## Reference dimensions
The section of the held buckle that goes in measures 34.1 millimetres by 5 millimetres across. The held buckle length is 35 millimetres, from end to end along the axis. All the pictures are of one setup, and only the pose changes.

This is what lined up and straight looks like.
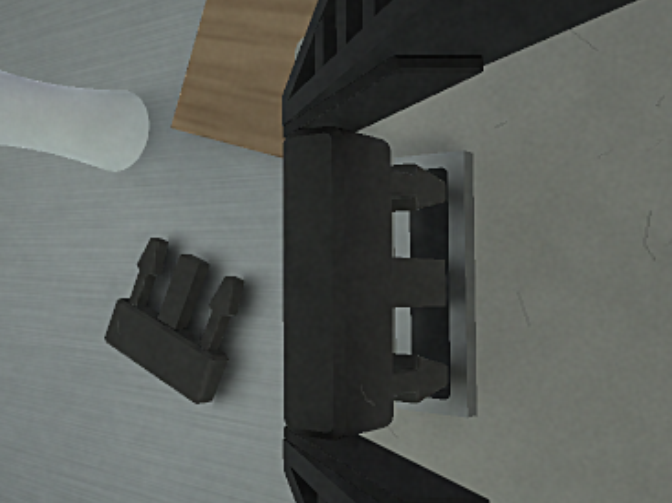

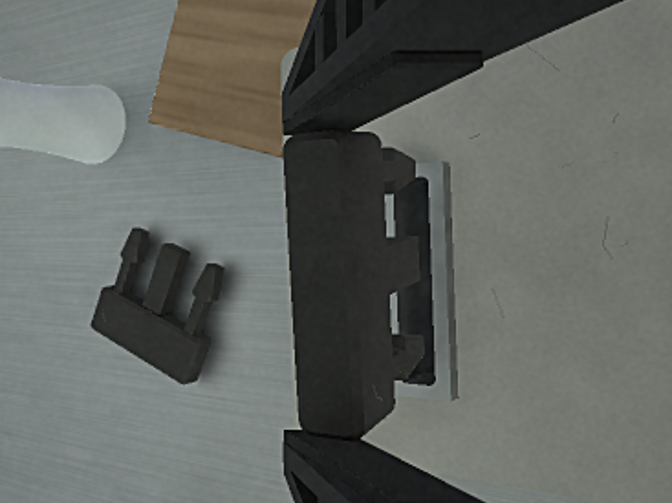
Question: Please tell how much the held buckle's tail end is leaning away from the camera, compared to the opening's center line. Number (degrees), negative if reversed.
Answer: -4
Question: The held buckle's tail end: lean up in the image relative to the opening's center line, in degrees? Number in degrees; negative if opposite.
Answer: -5
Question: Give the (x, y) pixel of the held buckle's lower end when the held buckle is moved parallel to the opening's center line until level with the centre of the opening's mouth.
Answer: (427, 255)
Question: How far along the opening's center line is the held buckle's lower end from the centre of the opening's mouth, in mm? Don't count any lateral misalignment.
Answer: 11 mm

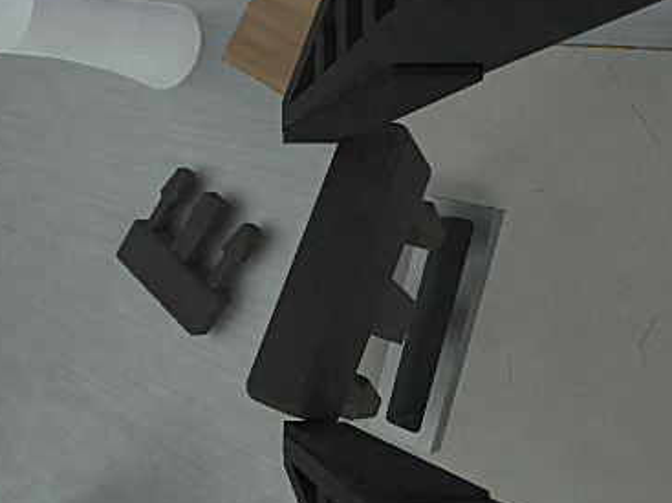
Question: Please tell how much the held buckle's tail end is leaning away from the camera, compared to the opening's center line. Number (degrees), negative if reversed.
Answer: -15
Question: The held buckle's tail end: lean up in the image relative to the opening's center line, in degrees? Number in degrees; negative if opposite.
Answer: 13
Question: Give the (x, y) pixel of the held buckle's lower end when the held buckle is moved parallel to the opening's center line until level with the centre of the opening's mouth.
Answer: (409, 317)
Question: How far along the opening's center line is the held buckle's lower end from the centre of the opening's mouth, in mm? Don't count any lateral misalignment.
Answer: 5 mm

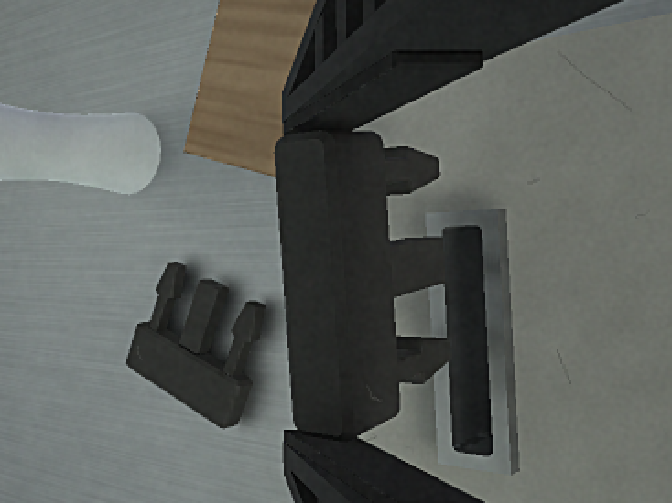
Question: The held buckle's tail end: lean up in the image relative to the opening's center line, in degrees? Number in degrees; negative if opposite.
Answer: -4
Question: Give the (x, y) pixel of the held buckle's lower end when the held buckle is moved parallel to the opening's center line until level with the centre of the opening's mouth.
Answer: (440, 258)
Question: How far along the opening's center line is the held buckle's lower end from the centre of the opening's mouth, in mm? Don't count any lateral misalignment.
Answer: 5 mm

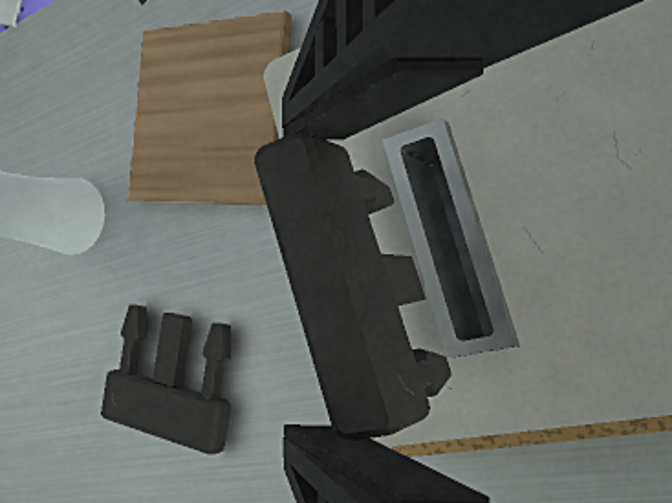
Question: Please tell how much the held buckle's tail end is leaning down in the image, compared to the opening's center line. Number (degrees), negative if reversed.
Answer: 2
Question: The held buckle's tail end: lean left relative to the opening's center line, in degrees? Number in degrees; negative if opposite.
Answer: -1
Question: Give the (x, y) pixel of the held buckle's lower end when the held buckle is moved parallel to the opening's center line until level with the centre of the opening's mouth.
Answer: (429, 285)
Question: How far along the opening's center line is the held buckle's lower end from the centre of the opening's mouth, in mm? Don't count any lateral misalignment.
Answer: Can't tell exactly when looking along the axis: probably 1 to 18 mm. A look from the side would settle it.

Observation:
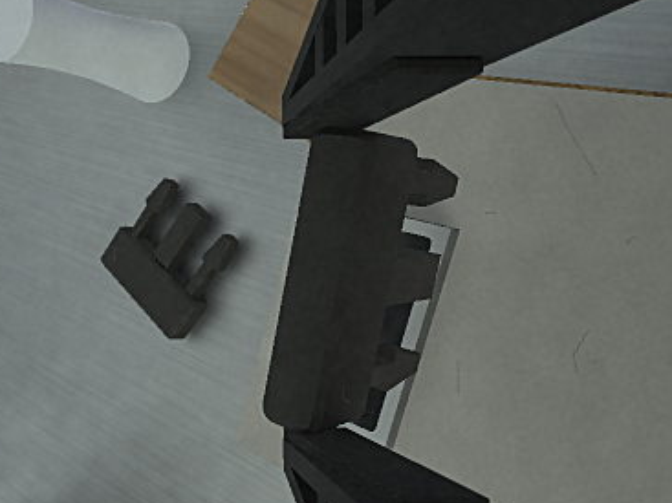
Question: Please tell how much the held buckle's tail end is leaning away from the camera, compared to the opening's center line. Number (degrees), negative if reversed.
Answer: -3
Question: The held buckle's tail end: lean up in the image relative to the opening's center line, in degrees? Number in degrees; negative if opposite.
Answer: -3
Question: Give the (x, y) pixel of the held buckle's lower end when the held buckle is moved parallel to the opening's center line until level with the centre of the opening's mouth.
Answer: (448, 273)
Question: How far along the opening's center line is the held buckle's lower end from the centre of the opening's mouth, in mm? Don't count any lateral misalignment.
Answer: 11 mm

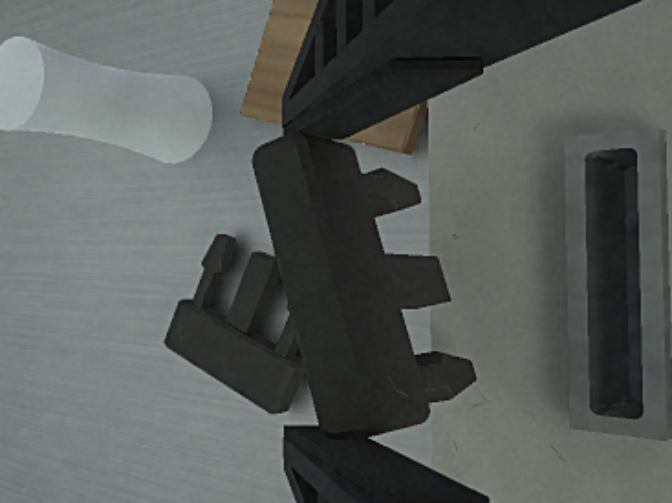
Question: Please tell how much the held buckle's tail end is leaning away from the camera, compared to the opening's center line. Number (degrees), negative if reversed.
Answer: 0
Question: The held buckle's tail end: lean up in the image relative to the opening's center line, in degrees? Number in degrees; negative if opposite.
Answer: 0
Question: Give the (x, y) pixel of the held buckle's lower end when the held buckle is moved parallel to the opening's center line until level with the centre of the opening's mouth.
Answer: (429, 282)
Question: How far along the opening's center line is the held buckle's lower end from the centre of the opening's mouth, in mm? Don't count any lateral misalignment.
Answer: Can't tell exactly when looking along the axis: probably 0 to 2 mm. A look from the side would settle it.

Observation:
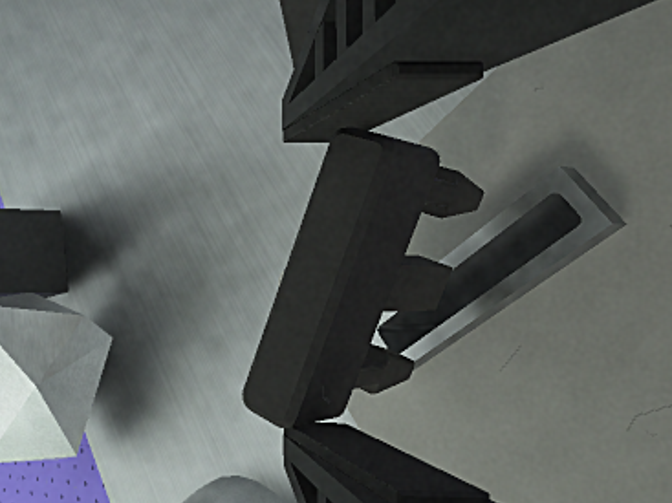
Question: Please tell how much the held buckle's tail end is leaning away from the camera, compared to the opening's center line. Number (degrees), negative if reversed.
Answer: -12
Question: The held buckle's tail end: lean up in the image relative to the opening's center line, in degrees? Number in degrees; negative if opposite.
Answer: 1
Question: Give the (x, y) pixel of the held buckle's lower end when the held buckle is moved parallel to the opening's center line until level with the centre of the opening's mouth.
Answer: (440, 282)
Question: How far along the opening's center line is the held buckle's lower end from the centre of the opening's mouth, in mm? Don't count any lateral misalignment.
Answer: 3 mm
